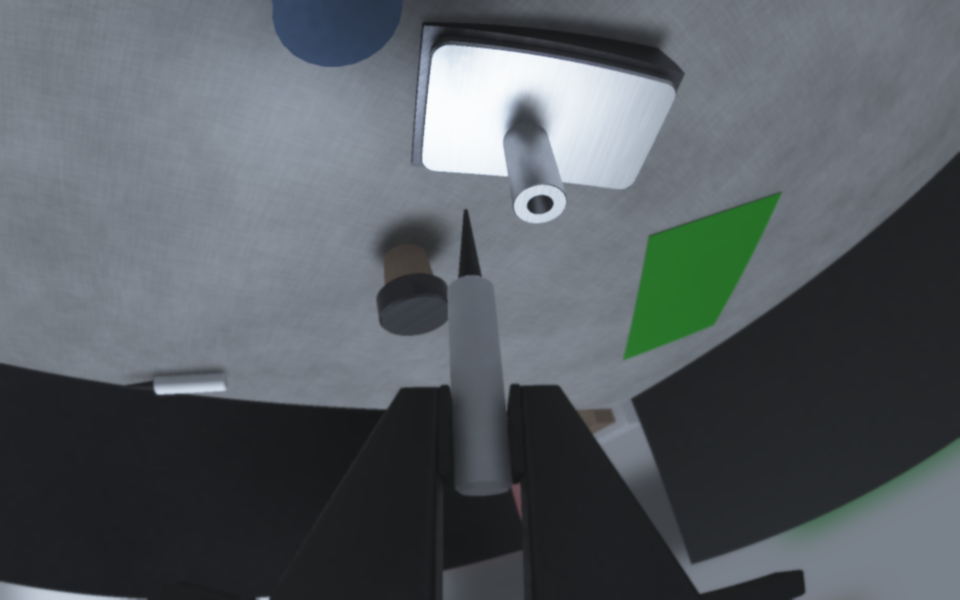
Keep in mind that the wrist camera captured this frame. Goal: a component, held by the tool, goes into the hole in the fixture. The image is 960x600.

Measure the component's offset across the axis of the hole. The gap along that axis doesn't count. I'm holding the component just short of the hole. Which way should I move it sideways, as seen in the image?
Right.

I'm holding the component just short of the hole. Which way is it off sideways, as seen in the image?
Left.
